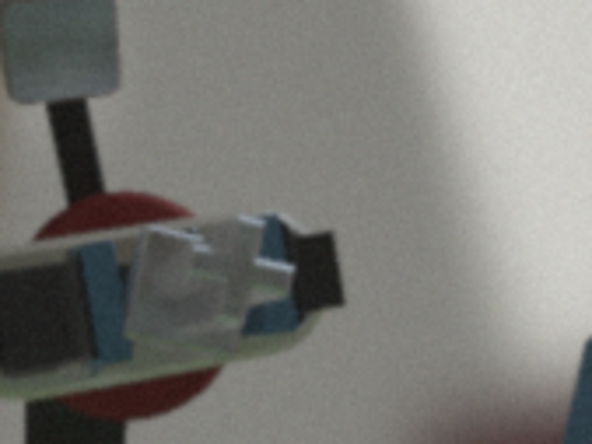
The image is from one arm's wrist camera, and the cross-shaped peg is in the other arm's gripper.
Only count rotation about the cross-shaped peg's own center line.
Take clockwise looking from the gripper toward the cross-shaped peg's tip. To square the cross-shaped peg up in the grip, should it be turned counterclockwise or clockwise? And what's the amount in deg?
clockwise, 22°
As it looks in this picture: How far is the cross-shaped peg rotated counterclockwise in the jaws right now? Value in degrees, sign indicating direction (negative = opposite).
-22
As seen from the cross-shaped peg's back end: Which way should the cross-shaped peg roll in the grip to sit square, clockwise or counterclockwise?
clockwise
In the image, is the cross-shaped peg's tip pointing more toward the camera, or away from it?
toward
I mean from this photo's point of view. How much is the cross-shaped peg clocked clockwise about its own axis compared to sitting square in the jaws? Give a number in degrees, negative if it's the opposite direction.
22
